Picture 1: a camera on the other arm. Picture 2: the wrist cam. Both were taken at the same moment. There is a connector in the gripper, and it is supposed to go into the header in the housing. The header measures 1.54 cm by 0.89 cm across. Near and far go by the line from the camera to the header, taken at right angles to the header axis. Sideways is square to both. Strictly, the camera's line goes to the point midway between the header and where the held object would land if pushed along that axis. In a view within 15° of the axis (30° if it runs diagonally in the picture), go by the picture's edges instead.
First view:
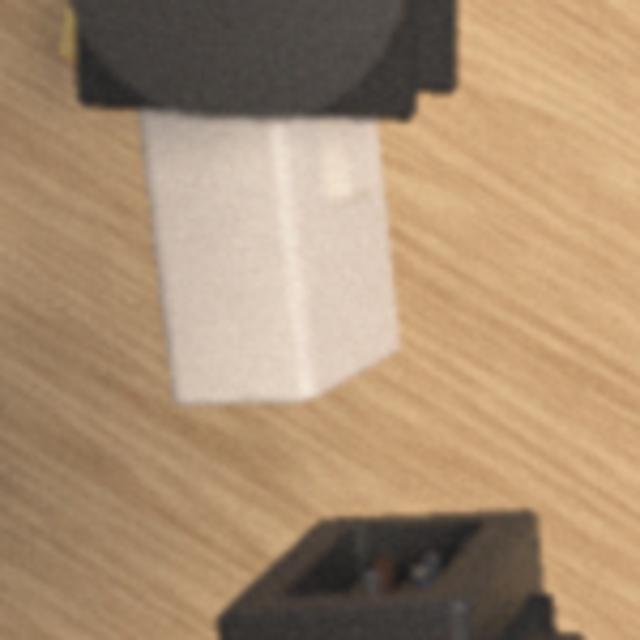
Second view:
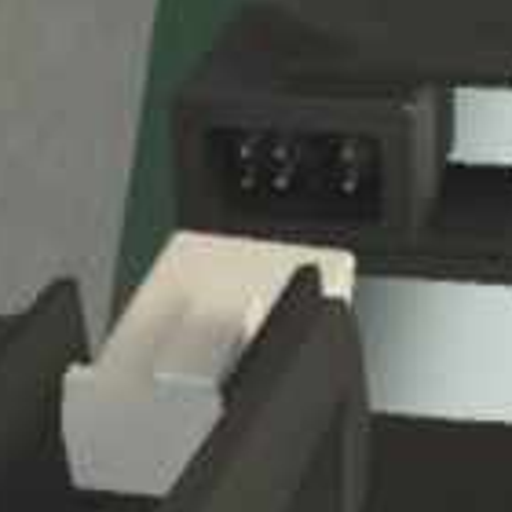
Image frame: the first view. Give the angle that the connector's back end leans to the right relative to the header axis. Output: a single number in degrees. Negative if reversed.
0
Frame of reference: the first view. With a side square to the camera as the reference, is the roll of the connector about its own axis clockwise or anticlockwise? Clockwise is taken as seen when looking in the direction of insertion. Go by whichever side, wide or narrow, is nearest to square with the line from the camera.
Clockwise
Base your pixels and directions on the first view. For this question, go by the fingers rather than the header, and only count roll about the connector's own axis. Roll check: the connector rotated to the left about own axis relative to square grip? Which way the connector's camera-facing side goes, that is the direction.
Yes
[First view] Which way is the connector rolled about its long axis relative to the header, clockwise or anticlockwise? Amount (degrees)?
Clockwise, 6 deg
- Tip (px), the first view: (292, 377)
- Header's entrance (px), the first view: (387, 557)
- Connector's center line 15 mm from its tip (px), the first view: (265, 135)
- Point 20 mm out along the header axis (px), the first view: (356, 242)
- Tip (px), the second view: (261, 285)
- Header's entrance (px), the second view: (293, 175)
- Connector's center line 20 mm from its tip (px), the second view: (196, 412)
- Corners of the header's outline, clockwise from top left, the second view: (201, 126), (380, 133), (383, 224), (207, 218)
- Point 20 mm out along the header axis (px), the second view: (236, 281)
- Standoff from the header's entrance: 11.7 mm
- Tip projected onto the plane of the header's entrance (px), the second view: (292, 223)
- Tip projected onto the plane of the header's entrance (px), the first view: (311, 559)
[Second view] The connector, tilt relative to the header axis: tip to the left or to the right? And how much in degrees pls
0 deg
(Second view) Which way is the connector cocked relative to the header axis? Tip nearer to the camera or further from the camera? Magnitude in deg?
0 deg
